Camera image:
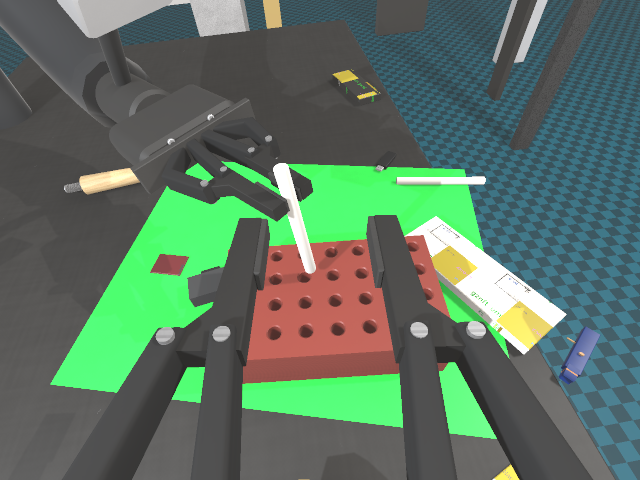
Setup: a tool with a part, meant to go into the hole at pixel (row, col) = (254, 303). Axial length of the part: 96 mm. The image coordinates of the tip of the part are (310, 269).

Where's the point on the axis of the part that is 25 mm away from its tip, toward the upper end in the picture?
(304, 249)

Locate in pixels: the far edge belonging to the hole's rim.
(303, 249)

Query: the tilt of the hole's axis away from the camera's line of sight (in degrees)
37

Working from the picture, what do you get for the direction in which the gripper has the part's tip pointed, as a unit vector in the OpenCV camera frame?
[0.16, 0.63, 0.76]

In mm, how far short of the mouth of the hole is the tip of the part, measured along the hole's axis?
8.9 mm

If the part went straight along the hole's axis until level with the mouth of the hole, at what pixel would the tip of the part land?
(311, 276)

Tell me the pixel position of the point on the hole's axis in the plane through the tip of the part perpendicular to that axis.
(302, 247)

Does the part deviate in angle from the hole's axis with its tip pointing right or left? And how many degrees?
6° right

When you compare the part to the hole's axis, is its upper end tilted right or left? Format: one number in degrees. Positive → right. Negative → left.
-6

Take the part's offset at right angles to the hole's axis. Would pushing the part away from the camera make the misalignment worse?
No

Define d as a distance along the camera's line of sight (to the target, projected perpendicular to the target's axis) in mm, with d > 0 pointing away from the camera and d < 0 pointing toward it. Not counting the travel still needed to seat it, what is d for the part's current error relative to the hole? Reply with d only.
-21.9

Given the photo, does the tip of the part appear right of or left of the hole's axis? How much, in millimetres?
3.8 mm right
